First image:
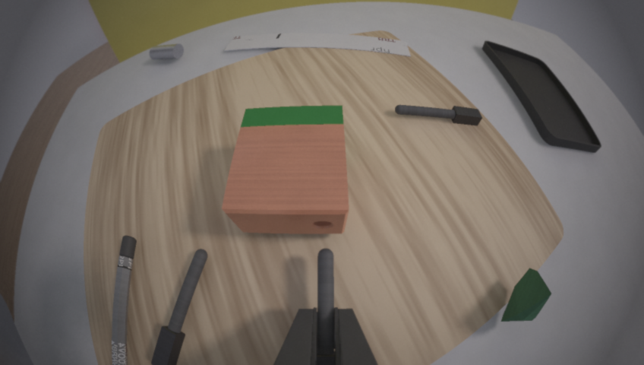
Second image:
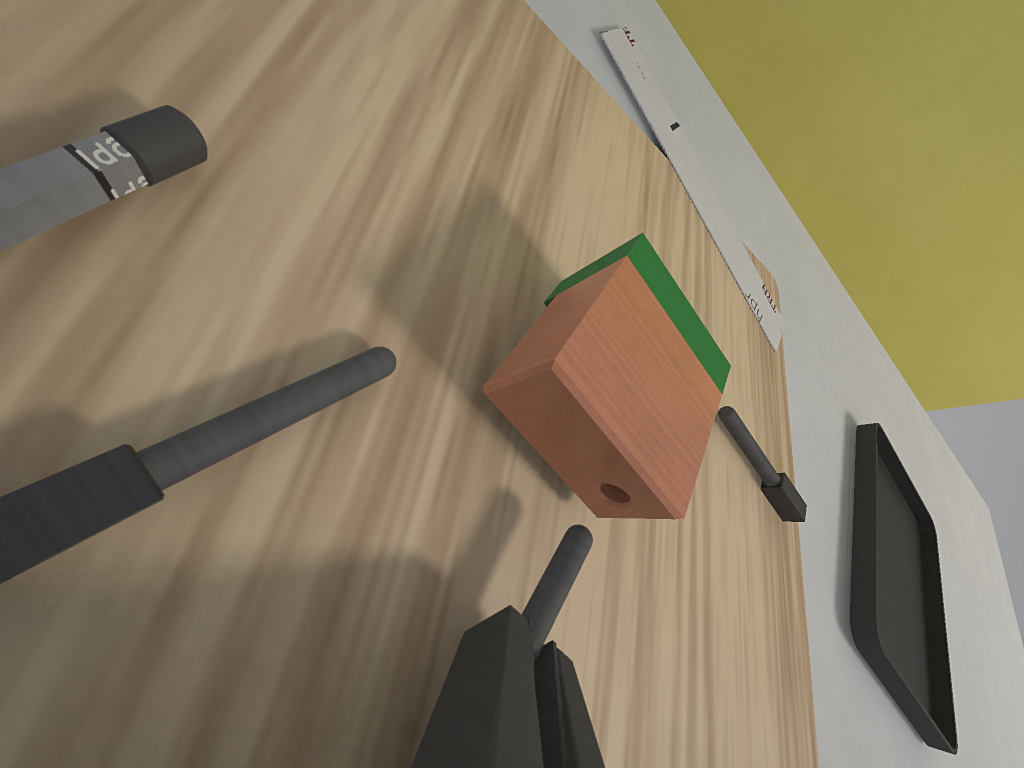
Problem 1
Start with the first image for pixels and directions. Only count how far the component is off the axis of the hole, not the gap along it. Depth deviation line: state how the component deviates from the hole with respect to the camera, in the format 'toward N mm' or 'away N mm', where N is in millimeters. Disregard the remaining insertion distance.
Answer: away 6.6 mm
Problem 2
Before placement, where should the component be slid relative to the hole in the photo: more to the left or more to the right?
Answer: It should be slid more to the left.
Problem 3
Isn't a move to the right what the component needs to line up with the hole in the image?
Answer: No
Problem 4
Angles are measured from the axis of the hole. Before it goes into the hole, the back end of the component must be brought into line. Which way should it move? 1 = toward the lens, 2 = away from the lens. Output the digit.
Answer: 1
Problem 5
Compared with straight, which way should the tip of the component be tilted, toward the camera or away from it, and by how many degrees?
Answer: Away from the camera, 3°
